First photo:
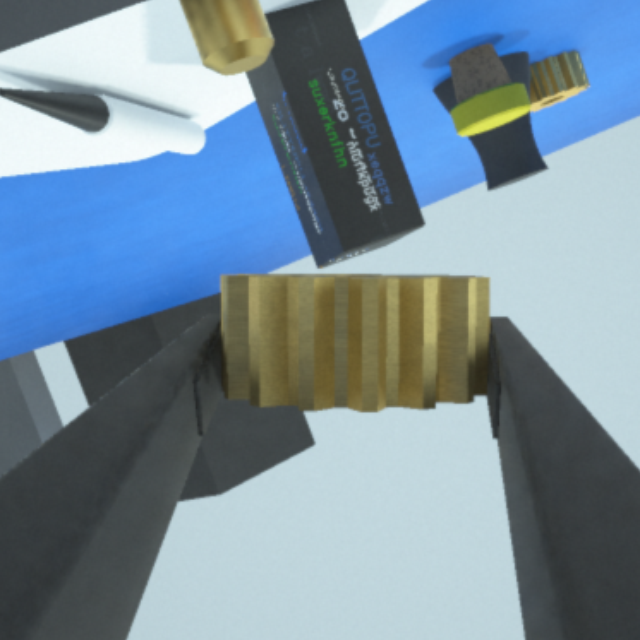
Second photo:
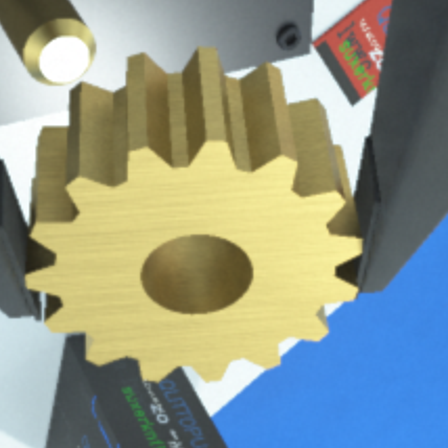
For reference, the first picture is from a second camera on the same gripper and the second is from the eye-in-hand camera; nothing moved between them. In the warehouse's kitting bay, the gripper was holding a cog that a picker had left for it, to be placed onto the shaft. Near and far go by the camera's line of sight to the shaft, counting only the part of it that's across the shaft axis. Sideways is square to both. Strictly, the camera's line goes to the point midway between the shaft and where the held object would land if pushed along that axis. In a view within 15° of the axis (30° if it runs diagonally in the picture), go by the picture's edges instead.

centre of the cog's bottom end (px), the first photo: (356, 275)
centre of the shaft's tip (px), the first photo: (243, 65)
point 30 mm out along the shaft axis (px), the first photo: (310, 247)
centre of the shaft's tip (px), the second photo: (64, 59)
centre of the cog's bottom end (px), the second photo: (190, 180)
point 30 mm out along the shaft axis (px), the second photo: (135, 172)
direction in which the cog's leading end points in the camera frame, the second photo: [-0.10, -0.75, 0.65]
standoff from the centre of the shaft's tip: 36.6 mm
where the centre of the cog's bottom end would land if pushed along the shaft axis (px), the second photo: (96, 42)
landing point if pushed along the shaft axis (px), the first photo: (274, 51)
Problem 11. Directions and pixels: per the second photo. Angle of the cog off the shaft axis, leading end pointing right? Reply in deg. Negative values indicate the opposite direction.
19
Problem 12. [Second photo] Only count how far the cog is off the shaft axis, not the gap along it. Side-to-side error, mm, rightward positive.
5.5 mm
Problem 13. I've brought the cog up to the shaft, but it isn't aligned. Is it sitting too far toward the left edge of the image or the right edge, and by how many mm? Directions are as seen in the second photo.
The right edge, 5.5 mm
